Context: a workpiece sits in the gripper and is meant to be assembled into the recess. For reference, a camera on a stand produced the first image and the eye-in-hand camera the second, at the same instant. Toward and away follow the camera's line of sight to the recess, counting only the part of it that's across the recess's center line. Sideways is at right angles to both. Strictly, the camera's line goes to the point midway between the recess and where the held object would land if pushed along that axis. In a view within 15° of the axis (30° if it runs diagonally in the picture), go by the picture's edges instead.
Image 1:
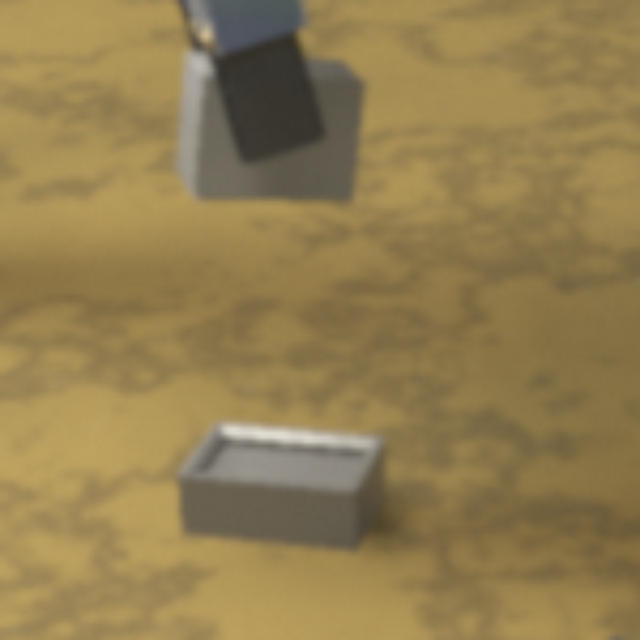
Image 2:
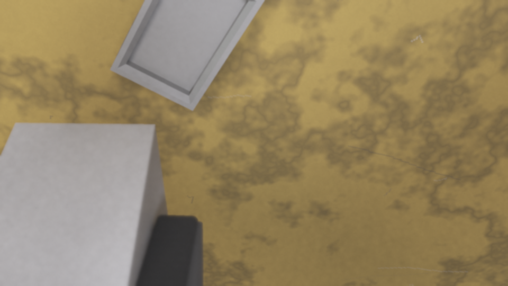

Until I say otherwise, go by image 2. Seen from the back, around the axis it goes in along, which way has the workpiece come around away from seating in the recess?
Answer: Counterclockwise

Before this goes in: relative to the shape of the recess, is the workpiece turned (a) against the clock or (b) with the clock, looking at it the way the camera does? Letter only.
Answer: a

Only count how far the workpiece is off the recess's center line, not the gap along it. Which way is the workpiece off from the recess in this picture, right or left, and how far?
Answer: Left, 7.4 mm

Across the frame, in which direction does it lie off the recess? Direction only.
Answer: left

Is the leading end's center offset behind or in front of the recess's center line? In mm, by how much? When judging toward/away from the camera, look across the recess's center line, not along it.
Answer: 0.7 mm in front

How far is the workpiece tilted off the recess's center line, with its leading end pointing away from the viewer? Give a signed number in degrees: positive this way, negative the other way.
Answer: -7

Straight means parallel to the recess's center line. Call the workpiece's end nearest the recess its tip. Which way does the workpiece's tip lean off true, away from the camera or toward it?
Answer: Toward

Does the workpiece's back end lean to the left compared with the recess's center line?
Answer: no

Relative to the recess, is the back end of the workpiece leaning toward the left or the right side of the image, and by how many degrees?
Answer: Toward the right side, 4 degrees

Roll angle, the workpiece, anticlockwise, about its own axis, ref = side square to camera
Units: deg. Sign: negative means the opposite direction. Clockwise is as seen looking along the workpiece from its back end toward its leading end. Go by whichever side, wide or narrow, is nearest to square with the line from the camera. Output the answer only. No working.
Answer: 17
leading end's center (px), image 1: x=264, y=188
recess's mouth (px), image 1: x=282, y=455
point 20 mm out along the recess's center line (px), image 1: x=280, y=393
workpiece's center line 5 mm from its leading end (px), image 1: x=265, y=170
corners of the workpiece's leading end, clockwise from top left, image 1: x=178, y=173, x=329, y=177, x=351, y=203, x=194, y=199
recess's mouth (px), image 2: x=184, y=36
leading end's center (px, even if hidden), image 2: x=106, y=196
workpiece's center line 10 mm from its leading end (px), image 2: x=97, y=235
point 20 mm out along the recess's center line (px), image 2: x=176, y=63
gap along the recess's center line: 85.5 mm
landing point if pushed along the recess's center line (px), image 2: x=164, y=27
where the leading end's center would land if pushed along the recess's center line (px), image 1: x=277, y=467

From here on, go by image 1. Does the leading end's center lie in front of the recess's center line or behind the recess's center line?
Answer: in front

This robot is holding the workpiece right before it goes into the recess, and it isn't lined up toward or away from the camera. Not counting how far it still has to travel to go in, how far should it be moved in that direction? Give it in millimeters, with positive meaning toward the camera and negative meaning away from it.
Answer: -7.2 mm
